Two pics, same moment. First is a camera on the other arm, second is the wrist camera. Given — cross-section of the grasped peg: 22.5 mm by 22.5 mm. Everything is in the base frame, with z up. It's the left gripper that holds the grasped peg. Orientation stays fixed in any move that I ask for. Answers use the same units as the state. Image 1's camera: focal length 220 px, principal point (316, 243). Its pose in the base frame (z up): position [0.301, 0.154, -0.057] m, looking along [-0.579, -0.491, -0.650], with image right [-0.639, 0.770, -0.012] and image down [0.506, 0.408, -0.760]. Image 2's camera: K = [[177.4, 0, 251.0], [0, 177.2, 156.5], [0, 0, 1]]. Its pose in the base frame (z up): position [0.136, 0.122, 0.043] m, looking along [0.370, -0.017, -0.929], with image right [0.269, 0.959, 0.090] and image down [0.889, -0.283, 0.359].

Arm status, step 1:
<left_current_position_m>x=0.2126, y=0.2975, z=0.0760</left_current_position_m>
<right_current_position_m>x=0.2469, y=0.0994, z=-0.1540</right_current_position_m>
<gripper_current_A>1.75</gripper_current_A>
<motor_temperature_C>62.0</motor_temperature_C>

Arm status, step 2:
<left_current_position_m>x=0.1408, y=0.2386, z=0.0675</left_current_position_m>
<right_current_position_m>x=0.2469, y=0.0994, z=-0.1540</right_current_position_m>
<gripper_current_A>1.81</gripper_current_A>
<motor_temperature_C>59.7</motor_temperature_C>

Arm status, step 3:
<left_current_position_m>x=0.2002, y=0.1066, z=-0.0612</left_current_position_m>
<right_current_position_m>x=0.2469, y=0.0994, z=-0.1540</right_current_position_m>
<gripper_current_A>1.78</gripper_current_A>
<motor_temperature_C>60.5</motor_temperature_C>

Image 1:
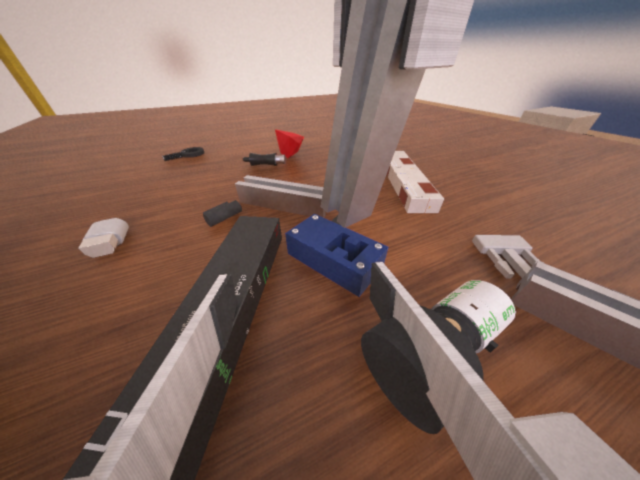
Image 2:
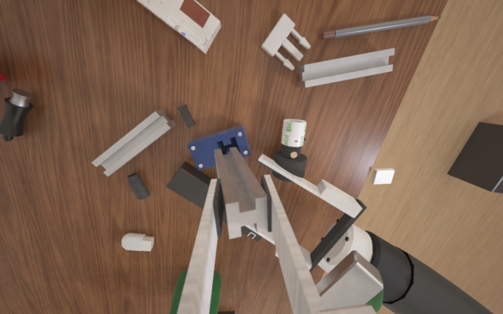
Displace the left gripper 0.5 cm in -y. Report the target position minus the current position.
x=0.0000, y=-0.0050, z=0.0000
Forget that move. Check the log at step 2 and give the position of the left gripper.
x=0.1408, y=0.2386, z=0.0675
